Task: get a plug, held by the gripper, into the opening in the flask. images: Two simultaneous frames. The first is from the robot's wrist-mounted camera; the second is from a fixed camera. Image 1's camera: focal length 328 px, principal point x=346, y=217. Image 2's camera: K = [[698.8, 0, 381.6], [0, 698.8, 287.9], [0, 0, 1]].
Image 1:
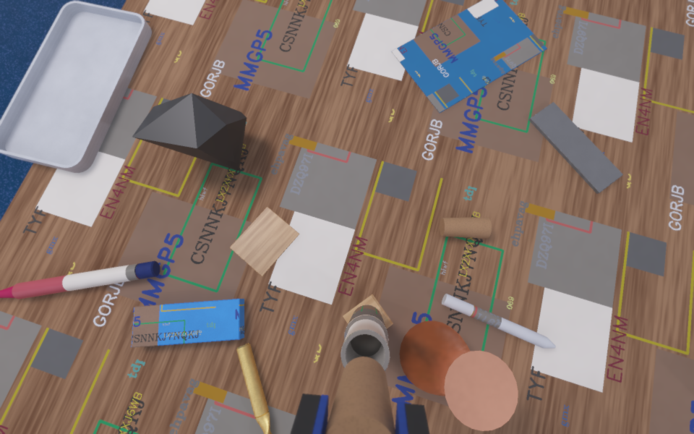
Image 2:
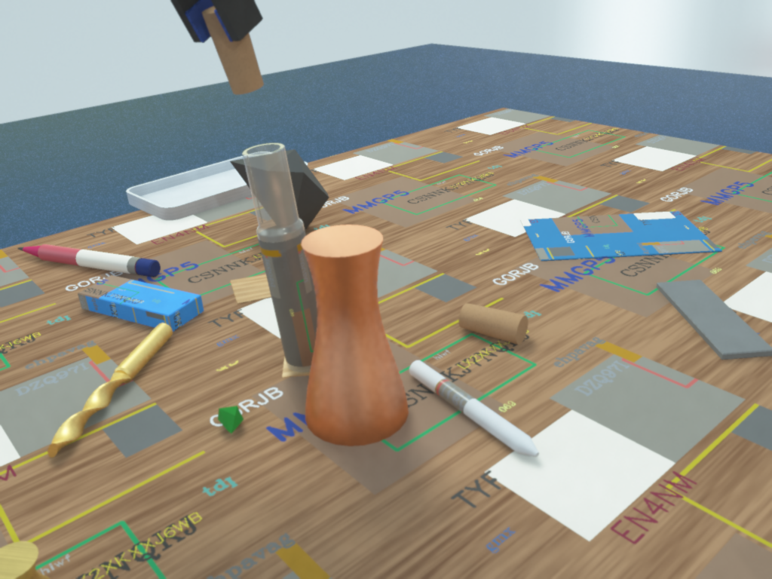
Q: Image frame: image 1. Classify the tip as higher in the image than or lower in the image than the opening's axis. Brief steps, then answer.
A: Tip at x=364, y=379, opening at x=365, y=355
Gap along the axis ≈ 31.5 mm
Pushed straight in, it lands at x=365, y=358
Its miss has a component of 3.5 px down in the image
Scale that way ≈ 2.38 px/mm
Offset = 3.5 / 2.38 = 1.5 mm
Answer: lower

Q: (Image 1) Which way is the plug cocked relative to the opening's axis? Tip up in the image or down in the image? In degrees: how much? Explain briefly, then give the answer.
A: Tip at x=364, y=379
30 mm back along its center line: x=360, y=431
If it were straight, that would be at x=362, y=413
The difference has a component of 19.2 px down in the image
At about 4.2 px/mm, that's 19.2 / 4.2 = 4.6 mm
Its back end leans asin(4.6 / 30) = 9° that way, so its tip points up in the image
Answer: 9° up

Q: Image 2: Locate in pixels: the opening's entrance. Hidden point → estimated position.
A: x=263, y=149

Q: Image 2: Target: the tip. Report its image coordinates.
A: x=248, y=88

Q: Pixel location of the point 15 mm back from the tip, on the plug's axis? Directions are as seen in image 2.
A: x=238, y=58

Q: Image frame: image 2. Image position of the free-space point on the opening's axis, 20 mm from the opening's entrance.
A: x=255, y=110

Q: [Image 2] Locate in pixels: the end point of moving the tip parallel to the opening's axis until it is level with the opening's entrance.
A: x=261, y=150
